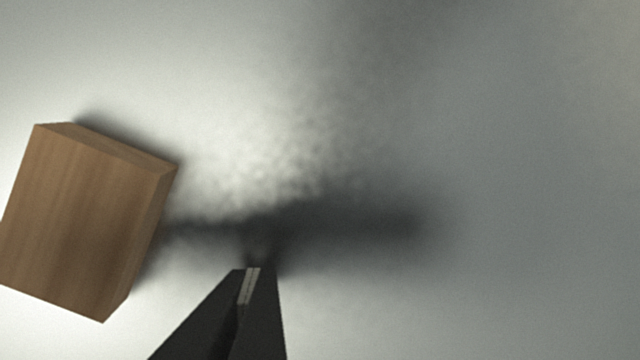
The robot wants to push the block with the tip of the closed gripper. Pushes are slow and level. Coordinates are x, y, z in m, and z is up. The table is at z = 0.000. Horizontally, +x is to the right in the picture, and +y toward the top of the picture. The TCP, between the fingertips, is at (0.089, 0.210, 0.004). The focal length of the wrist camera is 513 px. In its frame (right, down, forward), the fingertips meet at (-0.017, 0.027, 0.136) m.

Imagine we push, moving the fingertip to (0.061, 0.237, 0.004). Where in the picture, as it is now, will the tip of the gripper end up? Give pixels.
(141, 178)

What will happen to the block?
It slides, and turns counterclockwise by about 30° (seen from above).
